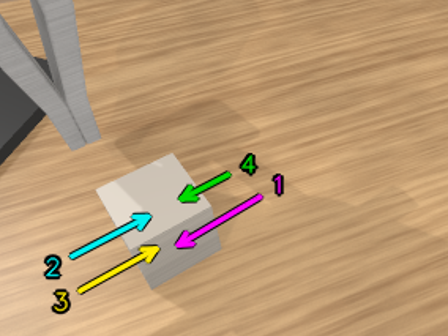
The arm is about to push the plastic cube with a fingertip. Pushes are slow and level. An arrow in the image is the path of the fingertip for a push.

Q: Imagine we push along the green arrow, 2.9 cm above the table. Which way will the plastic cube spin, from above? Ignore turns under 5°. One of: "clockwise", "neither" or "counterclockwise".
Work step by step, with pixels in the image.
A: The push goes from (228, 174) to (181, 198).
In the image, it goes mostly left.
The center of mass is at (162, 220). Projected to the push's height, it's at (157, 210).
The push's line passes through the center of mass.
Pushing left, through the center of mass, slides it with almost no turn.
Answer: neither
